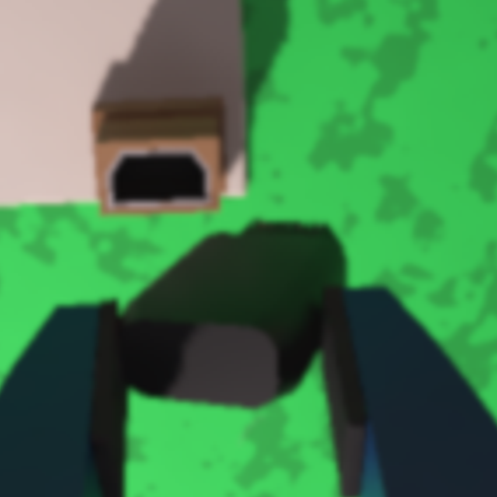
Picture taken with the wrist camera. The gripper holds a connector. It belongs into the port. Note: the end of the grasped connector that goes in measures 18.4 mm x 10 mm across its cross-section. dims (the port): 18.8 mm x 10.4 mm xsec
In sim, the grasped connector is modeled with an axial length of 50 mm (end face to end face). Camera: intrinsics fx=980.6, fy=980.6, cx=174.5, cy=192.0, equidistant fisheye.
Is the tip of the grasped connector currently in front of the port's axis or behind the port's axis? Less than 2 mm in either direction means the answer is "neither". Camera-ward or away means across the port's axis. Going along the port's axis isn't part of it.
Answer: Behind
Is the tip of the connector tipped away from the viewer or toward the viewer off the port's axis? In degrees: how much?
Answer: 9.4 degrees away
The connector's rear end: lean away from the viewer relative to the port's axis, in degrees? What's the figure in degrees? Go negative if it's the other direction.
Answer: -9.4
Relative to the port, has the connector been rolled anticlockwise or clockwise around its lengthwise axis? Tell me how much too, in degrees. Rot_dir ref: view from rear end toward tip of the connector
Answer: 1.7 degrees anticlockwise
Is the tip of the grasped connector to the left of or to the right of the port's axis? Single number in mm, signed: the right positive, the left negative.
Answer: 23
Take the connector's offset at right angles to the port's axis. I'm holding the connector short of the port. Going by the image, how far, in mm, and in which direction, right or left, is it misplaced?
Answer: 23 mm, right
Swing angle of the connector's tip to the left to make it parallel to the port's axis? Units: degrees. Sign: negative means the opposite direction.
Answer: 18.5
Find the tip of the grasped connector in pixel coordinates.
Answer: (290, 249)
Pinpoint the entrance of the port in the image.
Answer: (158, 177)
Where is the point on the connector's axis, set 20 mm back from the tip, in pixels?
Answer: (259, 287)
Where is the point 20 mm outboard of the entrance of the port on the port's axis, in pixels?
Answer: (155, 218)
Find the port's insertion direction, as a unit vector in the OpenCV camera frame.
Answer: [0.01, -0.37, 0.93]
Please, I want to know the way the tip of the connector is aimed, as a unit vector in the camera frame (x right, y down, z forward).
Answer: [0.34, -0.23, 0.91]
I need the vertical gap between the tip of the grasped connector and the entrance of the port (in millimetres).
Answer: 30
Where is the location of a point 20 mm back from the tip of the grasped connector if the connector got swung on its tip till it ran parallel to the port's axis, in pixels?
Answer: (304, 305)
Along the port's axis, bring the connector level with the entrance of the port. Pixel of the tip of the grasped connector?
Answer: (275, 185)
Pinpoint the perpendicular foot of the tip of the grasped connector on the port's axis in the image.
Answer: (154, 240)
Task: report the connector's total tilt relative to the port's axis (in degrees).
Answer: 20.7
